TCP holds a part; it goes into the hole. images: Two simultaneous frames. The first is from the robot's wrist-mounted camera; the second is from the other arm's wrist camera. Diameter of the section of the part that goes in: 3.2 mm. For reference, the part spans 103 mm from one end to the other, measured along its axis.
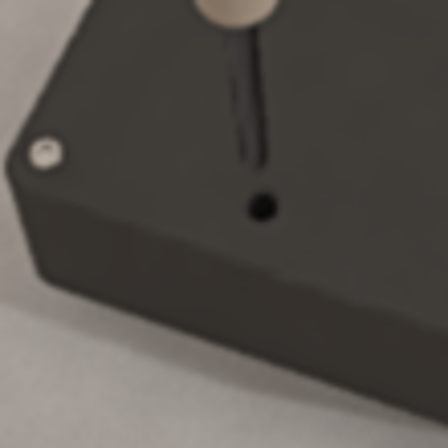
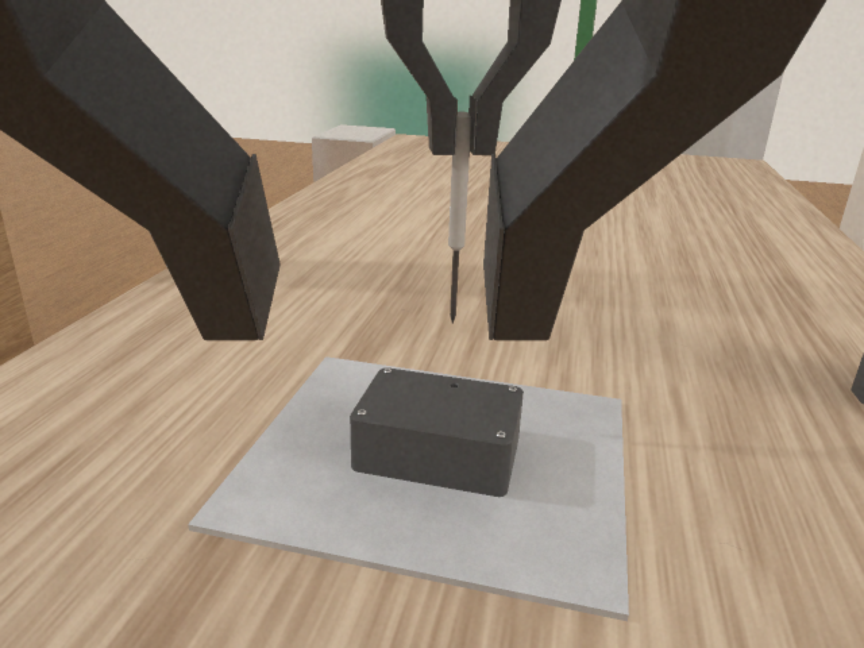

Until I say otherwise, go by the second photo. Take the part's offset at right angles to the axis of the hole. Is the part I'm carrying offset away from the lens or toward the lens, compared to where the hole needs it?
It's offset away from the lens.

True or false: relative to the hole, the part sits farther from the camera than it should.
True

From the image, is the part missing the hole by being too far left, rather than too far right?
Yes

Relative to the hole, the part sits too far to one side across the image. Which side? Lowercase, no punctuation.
left

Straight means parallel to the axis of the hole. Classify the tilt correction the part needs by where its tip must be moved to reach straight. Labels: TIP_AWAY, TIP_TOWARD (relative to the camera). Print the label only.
TIP_AWAY

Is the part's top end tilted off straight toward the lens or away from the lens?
Away from the lens, 3 degrees.
